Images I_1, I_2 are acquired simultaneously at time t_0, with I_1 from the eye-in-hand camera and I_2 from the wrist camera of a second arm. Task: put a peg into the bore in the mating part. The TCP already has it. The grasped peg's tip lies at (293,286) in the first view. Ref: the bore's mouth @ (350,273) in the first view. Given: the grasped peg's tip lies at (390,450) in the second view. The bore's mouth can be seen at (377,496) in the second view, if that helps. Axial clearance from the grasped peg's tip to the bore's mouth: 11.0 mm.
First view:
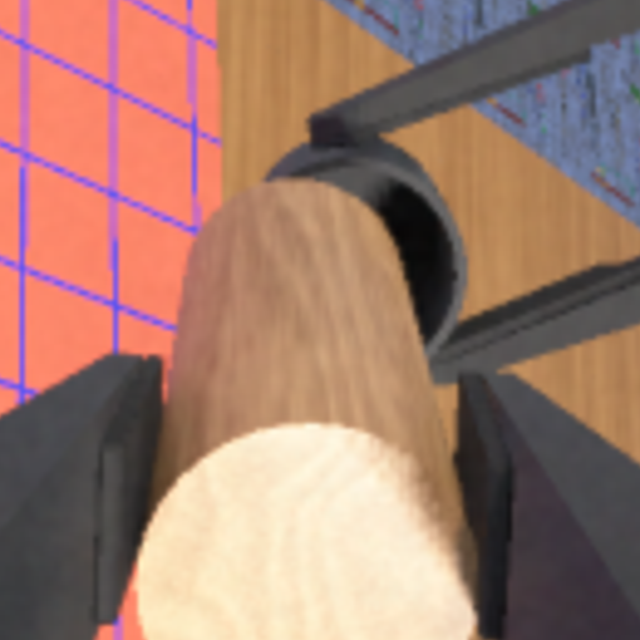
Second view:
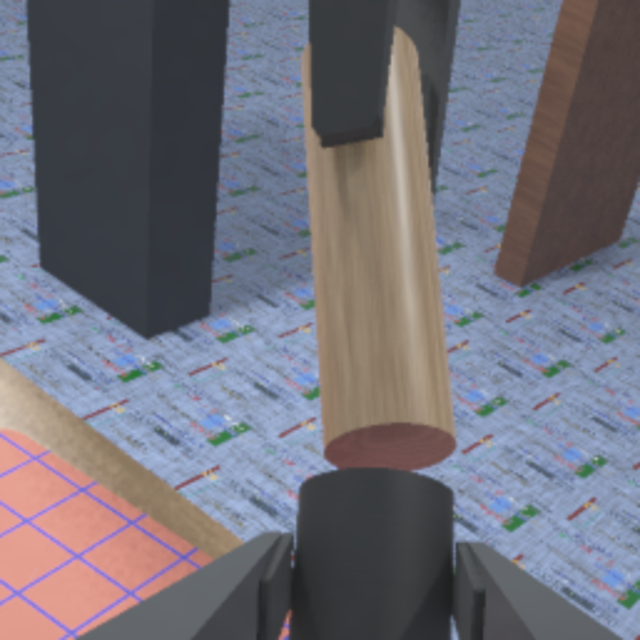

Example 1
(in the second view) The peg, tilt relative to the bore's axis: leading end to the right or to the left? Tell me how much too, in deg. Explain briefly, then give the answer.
Leading end at (390,450)
50 mm back along its center line: (371,211)
If it were straight, that would be at (400,211)
The difference has a component of 29.3 px to the left
At about 5.15 px/mm, that's 29.3 / 5.15 = 5.7 mm
Its rear end leans asin(5.7 / 50) = 7° that way, so its leading end points to the right
Answer: Right, 7°
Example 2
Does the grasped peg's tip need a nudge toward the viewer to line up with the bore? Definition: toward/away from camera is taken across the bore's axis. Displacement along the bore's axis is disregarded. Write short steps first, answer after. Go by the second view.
Leading end at (390,450), bore at (377,496)
Gap along the axis ≈ 11.0 mm
Pushed straight in, it lands at (387,508)
Its miss has a component of 11.8 px away from the viewer
Scale that way ≈ 1.94 px/mm
Offset = 11.8 / 1.94 = 6.1 mm
Answer: Yes
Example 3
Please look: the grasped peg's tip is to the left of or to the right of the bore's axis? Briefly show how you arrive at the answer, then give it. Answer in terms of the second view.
Leading end at (390,450), bore at (377,496)
Gap along the axis ≈ 11.0 mm
Pushed straight in, it lands at (387,508)
Its miss has a component of 11.4 px to the right
Scale that way ≈ 5.76 px/mm
Offset = 11.4 / 5.76 = 2.0 mm
Answer: Right
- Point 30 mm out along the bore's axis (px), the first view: (353,313)
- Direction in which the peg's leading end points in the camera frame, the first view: [-0.05, -0.25, 0.97]
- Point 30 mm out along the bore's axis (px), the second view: (384,338)
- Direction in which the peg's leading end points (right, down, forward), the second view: [0.08, 0.95, -0.31]
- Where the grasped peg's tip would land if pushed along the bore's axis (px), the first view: (295,273)
